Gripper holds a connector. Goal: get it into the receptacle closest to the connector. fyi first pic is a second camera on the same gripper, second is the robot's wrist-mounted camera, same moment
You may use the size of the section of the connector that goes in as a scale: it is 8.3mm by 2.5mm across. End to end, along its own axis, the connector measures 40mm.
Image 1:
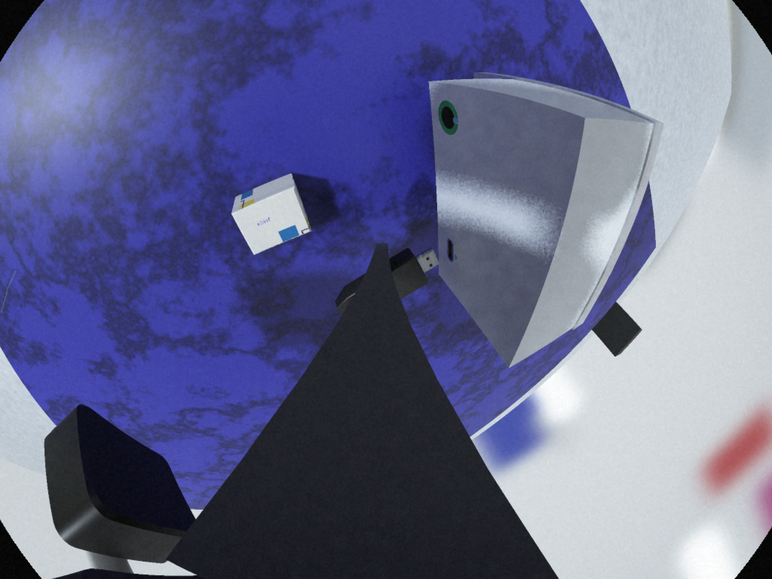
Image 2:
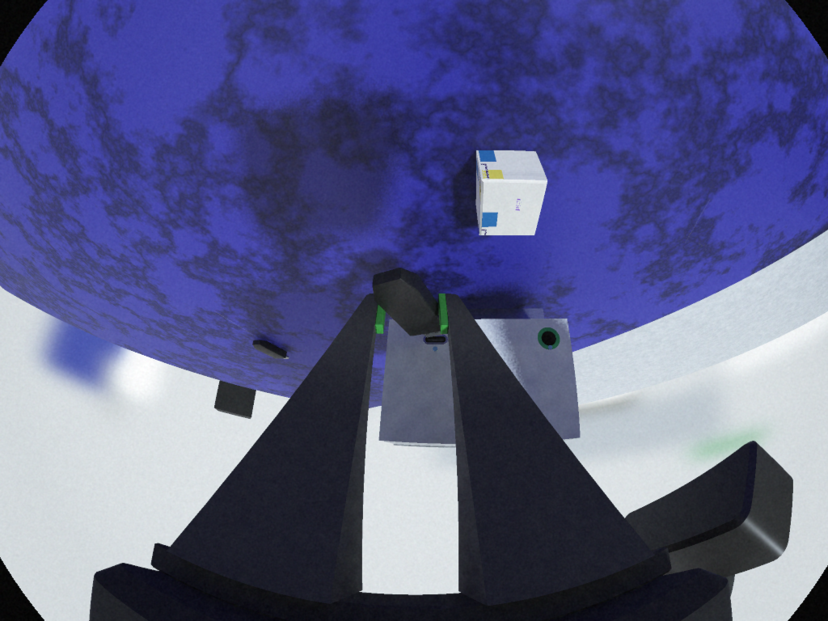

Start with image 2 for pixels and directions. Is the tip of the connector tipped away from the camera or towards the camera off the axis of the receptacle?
towards
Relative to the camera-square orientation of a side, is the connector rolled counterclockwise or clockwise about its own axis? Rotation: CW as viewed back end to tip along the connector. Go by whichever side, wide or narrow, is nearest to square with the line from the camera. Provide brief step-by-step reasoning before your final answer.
Across its tip, its midline runs from (425, 335) to (444, 331)
Square to the camera, that would run from (427, 340) to (442, 326)
So it's rolled about 35° clockwise
Answer: clockwise
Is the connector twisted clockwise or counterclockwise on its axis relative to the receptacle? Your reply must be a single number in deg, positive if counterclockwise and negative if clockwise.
3
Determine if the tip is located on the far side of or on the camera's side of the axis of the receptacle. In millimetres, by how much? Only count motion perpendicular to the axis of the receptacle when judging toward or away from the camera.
0.0 mm
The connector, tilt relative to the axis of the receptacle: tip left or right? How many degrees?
17 deg right
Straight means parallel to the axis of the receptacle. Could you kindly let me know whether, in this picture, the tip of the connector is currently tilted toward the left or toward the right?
The tip is tilted toward the right.
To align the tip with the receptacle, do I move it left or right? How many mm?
0.1 mm left
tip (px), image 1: (435, 255)
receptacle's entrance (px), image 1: (450, 250)
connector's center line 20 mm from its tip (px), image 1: (388, 283)
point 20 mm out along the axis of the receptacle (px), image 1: (400, 268)
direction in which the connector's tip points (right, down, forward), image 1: [0.85, -0.51, -0.10]
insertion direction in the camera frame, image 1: [0.92, -0.35, 0.16]
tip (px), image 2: (434, 333)
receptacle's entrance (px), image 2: (435, 339)
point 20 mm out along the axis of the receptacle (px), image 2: (432, 318)
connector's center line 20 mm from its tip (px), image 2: (414, 309)
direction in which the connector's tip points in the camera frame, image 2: [0.40, 0.47, 0.78]
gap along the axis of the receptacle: 6.2 mm
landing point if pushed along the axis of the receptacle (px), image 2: (435, 339)
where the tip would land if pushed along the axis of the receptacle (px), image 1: (450, 250)
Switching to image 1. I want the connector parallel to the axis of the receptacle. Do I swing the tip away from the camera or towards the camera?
away
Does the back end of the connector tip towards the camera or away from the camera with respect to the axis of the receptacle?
away
